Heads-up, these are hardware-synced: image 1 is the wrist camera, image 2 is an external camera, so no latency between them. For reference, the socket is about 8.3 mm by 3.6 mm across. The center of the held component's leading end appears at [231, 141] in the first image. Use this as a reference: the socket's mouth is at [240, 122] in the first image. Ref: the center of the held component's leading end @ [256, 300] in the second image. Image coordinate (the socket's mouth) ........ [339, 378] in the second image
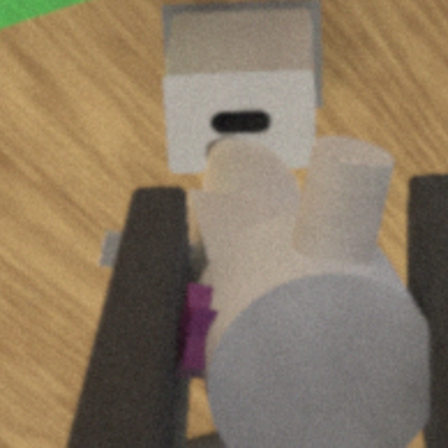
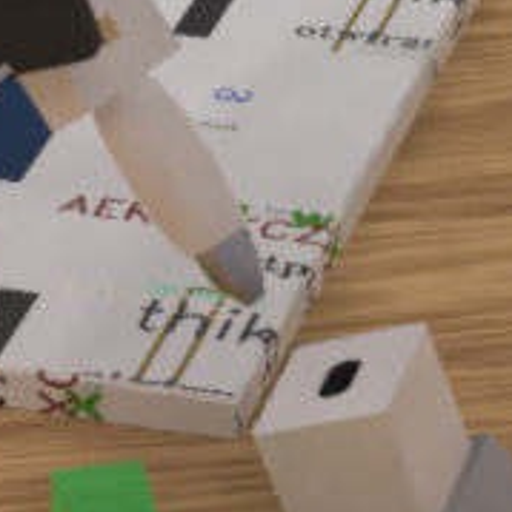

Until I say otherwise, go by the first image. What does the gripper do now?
Tilt the held component's tail end 9 deg left and 18 deg away from the camera, pivoting on its tip. Turn it 16 deg counterclockwise, as seen from its tail end. Move the held component 1 mm right and 6 mm away from the camera. Then slide it straight in.

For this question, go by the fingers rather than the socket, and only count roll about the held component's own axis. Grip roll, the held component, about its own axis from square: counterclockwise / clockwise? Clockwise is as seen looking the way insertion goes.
clockwise
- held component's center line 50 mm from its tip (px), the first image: [306, 329]
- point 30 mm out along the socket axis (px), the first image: [234, 279]
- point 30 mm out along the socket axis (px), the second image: [250, 149]
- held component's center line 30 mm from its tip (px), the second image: [112, 79]
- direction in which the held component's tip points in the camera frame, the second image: [0.55, 0.83, 0.04]
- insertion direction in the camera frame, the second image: [0.41, 0.84, 0.35]
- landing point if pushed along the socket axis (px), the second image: [291, 390]
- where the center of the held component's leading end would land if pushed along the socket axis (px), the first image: [233, 87]

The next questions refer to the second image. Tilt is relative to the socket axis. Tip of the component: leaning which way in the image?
Right

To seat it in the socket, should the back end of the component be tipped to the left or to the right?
right
